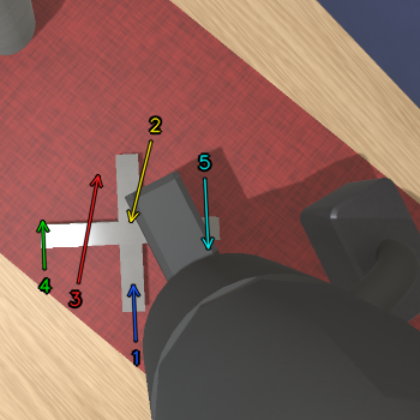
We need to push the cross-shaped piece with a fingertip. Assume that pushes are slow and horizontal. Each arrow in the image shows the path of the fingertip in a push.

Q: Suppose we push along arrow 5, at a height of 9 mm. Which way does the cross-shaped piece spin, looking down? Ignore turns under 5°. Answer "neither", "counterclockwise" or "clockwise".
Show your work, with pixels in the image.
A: The push goes from [204, 178] to [208, 248].
In the image, it goes mostly down.
The center of mass is at [130, 231].
The push's line passes right of the center of mass.
Pushing down, right of the center of mass, turns it clockwise.
Answer: clockwise
